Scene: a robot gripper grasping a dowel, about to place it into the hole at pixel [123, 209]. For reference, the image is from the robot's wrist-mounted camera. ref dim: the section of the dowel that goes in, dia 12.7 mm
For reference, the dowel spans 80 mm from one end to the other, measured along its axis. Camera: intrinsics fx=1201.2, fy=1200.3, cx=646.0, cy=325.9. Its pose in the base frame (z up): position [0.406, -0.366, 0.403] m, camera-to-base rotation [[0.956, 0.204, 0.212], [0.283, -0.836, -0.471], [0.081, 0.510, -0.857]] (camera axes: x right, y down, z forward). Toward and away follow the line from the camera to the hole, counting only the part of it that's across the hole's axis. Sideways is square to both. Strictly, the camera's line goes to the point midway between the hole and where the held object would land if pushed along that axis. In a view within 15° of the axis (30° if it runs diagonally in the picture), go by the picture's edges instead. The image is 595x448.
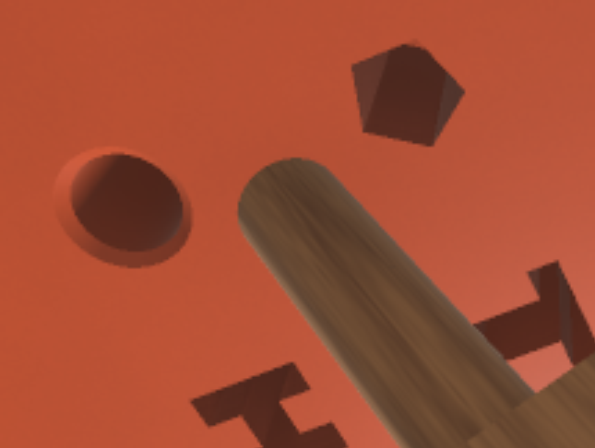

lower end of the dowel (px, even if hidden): (289, 205)
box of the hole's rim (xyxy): [66, 158, 179, 257]
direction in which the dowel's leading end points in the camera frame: [-0.55, -0.48, 0.68]
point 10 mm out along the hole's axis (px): (98, 245)
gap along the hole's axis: 5.6 mm
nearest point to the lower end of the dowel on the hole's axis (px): (109, 229)
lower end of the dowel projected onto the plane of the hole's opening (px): (296, 186)

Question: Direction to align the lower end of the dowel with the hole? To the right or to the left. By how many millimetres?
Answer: left, 16.3 mm

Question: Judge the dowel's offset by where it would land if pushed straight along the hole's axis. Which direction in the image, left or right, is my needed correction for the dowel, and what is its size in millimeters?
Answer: Left, 16.3 mm

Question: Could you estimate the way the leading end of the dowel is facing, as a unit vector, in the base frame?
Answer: [-0.48, -0.07, -0.88]

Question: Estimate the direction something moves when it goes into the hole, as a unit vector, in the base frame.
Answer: [0.00, 0.00, -1.00]

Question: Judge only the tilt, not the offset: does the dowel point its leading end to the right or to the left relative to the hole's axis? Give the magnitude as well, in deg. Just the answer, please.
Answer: left, 25°

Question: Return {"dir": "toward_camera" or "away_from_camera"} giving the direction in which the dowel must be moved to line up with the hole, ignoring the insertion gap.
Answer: {"dir": "away_from_camera"}

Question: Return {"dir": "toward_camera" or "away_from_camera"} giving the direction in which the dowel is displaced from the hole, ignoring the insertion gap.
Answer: {"dir": "toward_camera"}
